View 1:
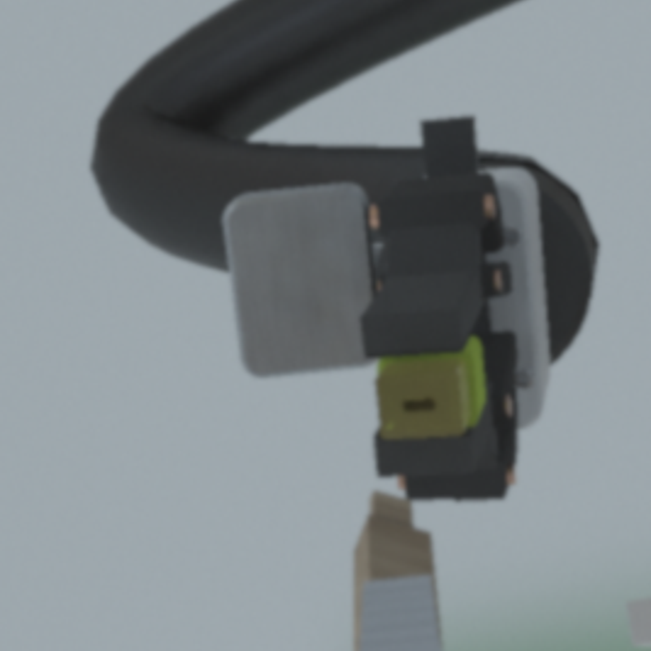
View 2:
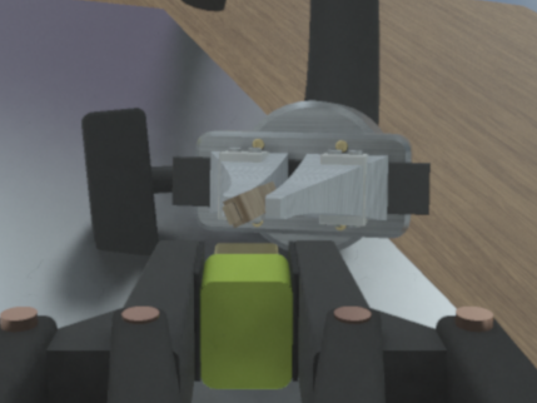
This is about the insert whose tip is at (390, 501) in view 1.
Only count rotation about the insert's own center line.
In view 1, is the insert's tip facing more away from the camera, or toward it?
Away
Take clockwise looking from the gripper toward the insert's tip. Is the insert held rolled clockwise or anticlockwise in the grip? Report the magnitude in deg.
26° clockwise
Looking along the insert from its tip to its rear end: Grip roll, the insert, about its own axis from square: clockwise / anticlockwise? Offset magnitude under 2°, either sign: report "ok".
Anticlockwise
